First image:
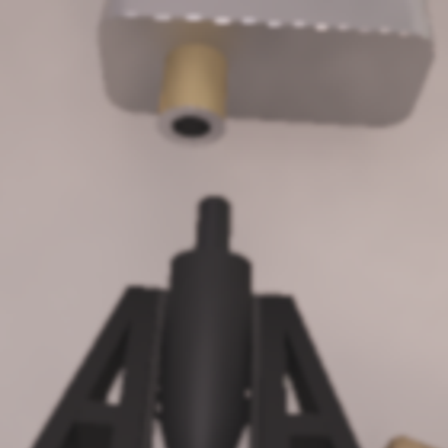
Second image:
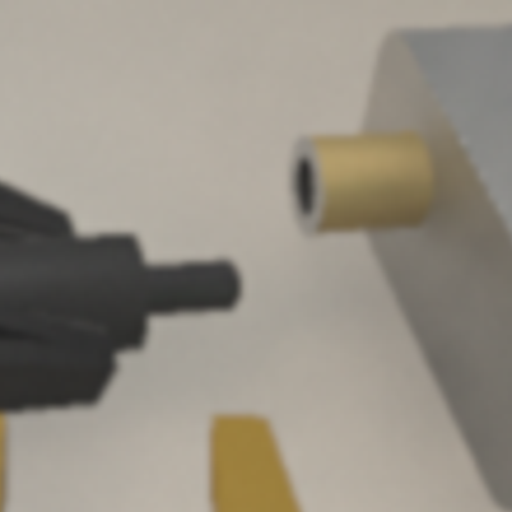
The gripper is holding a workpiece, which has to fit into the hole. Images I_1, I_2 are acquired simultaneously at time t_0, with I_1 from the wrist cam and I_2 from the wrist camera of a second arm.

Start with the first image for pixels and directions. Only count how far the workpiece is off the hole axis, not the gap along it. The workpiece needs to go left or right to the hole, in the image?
Left
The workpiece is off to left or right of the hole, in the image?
Right
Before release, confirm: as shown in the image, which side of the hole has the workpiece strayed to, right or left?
Right
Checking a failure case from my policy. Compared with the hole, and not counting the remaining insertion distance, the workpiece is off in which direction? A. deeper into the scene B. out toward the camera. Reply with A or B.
A
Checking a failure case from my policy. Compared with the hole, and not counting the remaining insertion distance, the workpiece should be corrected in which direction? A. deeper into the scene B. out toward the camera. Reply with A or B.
B
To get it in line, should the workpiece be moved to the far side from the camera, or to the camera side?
To the camera side, 9.1 mm.
